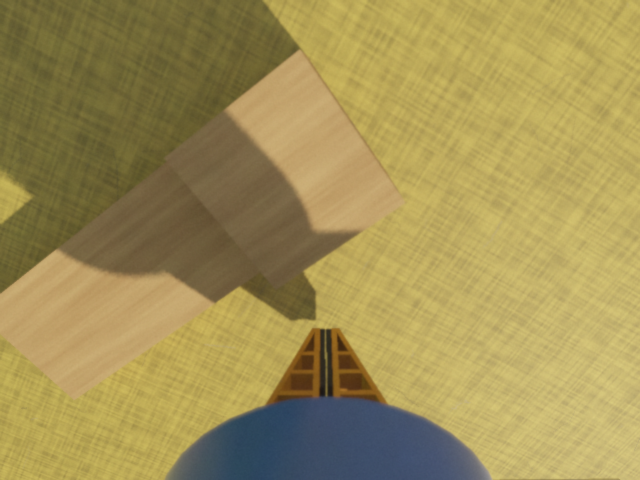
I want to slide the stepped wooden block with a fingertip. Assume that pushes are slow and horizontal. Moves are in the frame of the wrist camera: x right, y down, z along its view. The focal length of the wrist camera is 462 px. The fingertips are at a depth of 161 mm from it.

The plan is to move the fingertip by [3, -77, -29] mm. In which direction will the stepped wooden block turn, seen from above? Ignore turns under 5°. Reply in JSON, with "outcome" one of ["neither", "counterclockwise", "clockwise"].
{"outcome": "counterclockwise"}
